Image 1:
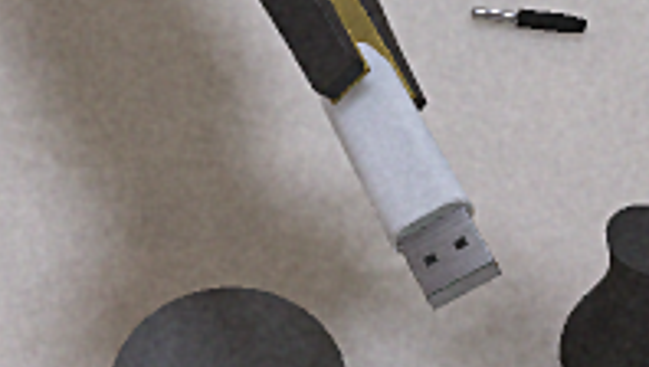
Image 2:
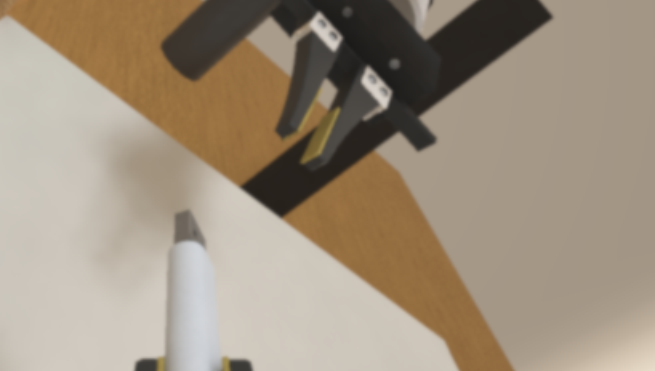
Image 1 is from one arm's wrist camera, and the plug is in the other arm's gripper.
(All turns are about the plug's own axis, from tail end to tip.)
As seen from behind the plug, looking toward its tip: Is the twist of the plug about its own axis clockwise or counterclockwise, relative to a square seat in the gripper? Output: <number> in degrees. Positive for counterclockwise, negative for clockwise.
20.8
